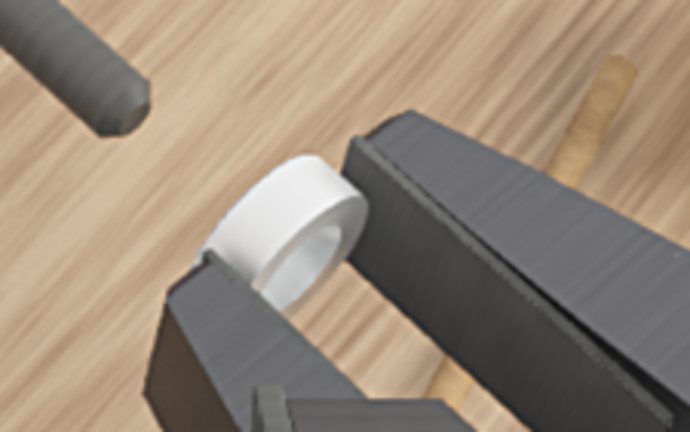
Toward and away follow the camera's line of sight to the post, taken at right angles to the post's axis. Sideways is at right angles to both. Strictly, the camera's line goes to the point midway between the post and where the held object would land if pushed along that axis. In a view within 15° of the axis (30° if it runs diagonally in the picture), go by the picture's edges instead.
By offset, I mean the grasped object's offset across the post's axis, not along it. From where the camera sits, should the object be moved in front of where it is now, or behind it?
in front
